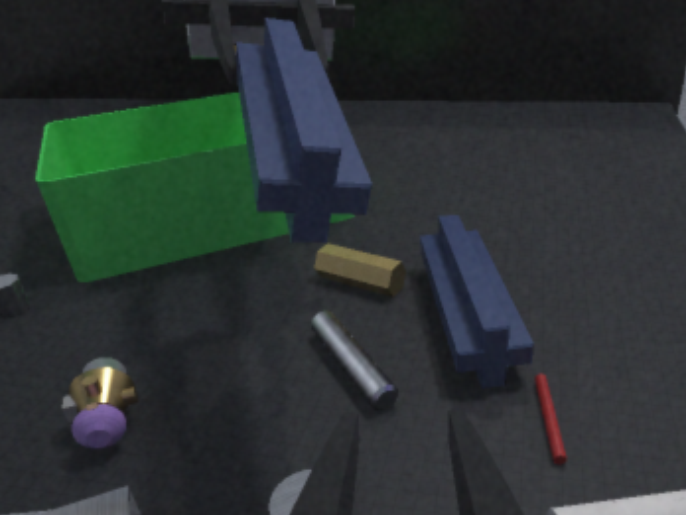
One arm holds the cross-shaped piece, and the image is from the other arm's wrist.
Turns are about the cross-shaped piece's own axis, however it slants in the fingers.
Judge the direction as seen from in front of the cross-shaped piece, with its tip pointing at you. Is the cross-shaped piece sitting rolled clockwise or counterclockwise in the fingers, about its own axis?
Clockwise
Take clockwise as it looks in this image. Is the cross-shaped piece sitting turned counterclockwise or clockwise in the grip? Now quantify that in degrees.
5.8° clockwise
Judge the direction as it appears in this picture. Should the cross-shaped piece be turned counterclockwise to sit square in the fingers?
Yes
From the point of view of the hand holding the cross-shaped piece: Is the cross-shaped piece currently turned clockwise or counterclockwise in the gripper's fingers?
Counterclockwise
